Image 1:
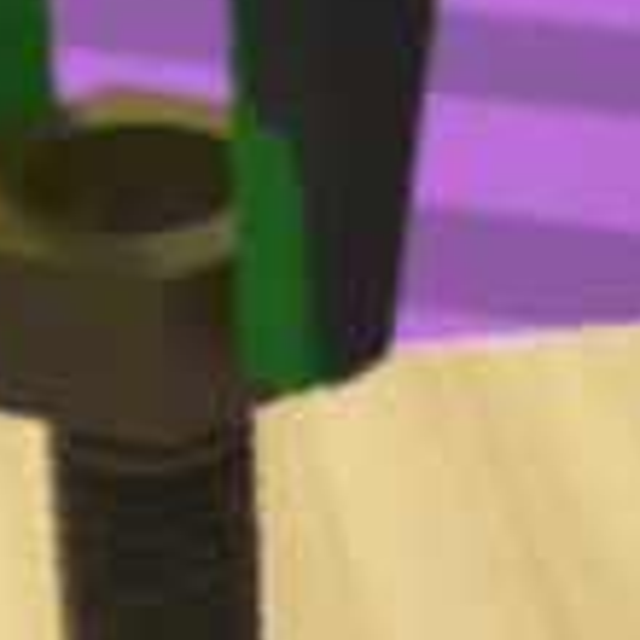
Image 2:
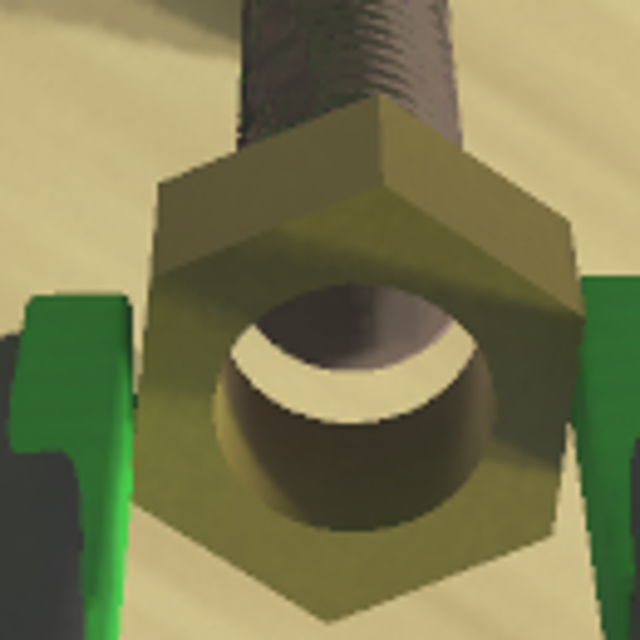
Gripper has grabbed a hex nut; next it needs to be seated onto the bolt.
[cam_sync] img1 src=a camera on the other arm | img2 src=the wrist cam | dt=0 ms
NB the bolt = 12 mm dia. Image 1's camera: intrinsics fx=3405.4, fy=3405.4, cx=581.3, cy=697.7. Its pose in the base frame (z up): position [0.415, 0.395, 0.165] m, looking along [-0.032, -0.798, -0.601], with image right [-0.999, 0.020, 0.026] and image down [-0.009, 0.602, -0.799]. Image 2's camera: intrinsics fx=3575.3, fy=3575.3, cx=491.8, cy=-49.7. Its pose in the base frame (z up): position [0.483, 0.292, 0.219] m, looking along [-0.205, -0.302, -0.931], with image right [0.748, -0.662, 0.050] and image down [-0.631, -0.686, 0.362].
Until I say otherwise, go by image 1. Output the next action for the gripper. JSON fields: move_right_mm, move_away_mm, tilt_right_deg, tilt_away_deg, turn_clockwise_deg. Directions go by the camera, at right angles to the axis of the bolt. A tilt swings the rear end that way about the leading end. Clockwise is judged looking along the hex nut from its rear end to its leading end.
{"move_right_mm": -0.1, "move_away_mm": 0.1, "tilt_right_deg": 0, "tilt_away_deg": 0, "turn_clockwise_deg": 0}
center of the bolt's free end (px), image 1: (148, 402)
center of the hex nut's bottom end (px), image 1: (145, 343)
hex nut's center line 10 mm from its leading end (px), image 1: (136, 179)
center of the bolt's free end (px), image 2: (353, 269)
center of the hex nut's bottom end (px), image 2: (352, 305)
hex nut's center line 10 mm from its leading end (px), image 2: (354, 407)
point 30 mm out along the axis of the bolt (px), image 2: (364, 600)
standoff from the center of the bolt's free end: 0.4 cm
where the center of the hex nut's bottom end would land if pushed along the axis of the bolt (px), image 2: (351, 268)
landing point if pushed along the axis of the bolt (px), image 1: (149, 404)
